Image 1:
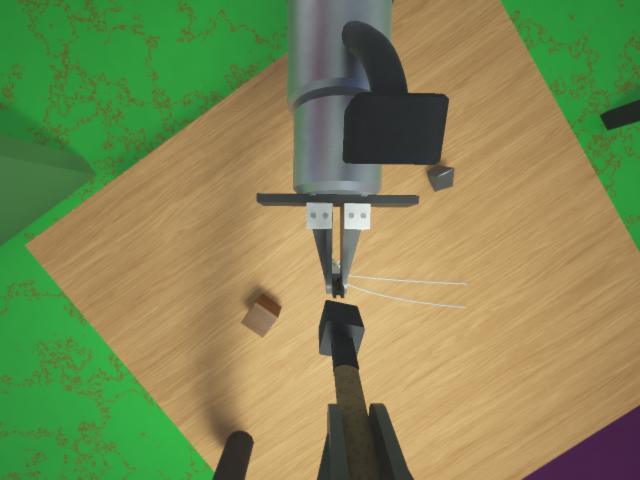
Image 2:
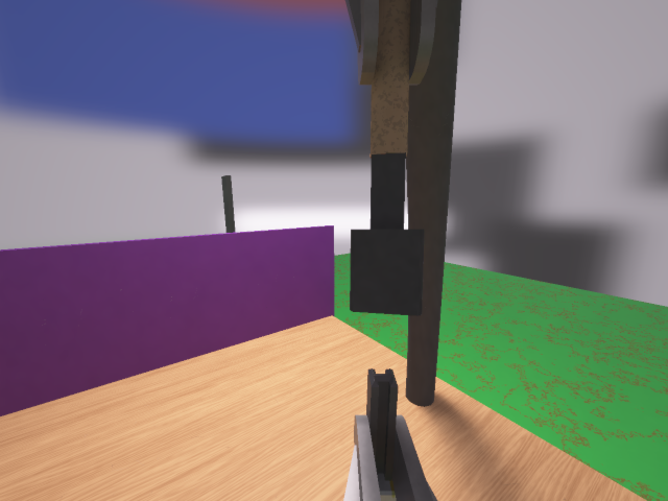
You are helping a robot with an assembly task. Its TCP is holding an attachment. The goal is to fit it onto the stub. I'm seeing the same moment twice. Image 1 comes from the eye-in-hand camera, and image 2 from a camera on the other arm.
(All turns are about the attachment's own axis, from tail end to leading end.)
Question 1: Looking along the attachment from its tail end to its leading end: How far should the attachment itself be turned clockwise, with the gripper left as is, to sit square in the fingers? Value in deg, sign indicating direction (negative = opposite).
-12
